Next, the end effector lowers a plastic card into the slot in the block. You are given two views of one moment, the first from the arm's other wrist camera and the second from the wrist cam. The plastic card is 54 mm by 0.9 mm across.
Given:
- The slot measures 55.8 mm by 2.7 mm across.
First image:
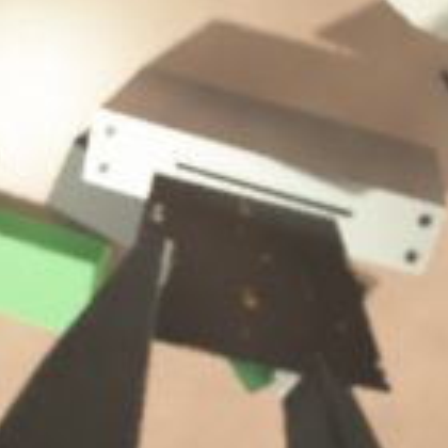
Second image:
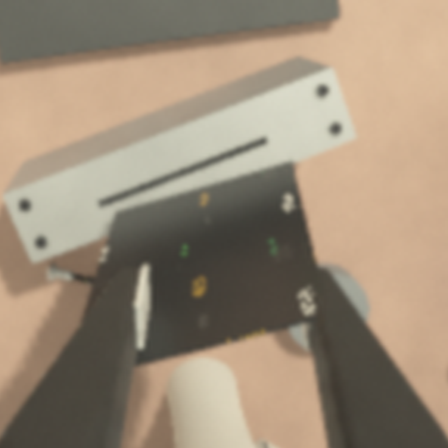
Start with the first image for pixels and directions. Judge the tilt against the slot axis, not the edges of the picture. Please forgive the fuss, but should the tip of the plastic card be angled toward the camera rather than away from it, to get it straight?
Yes
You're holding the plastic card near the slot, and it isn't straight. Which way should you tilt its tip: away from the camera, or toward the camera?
toward
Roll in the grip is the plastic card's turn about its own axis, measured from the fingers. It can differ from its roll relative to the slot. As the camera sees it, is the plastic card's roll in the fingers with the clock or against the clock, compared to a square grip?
against the clock
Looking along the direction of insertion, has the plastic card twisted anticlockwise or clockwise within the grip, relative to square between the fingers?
anticlockwise
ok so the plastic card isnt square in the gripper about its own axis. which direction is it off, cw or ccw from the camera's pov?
ccw
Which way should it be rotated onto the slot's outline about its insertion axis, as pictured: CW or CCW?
CCW
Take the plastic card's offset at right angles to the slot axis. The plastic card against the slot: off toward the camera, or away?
toward the camera
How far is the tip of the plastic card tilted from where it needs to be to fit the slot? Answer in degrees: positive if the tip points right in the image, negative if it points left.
-9°
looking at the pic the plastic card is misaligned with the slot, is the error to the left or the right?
to the left
